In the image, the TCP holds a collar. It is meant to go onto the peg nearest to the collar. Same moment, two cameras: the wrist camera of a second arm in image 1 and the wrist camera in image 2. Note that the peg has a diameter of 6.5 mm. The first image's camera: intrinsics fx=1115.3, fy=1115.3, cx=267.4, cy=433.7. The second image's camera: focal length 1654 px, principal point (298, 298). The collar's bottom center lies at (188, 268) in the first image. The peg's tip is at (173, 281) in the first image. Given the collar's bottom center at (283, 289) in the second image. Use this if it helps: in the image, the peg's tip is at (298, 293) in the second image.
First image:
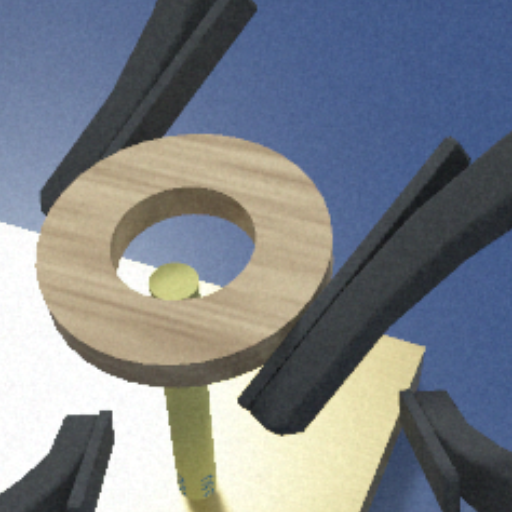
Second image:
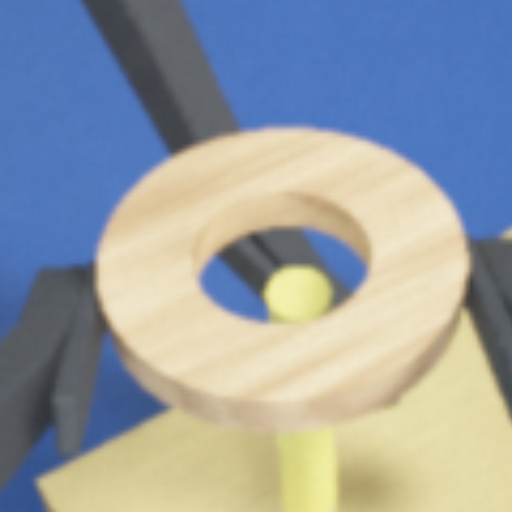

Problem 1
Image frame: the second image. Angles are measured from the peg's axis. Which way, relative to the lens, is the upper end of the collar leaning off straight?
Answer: Away from the lens

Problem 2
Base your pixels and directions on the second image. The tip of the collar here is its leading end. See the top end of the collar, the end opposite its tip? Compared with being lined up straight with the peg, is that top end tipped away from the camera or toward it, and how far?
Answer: Away from the camera, 5 degrees.

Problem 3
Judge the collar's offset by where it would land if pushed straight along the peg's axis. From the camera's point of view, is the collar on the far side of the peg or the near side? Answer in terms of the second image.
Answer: The near side
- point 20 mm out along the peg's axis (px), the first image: (159, 161)
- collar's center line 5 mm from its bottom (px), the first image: (182, 242)
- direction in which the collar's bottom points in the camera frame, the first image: [0.08, 0.51, 0.85]
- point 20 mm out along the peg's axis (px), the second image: (292, 165)
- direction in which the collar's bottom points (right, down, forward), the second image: [0.03, 0.66, 0.75]
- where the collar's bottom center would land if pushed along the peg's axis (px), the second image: (284, 305)
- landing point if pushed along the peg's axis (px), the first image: (189, 282)
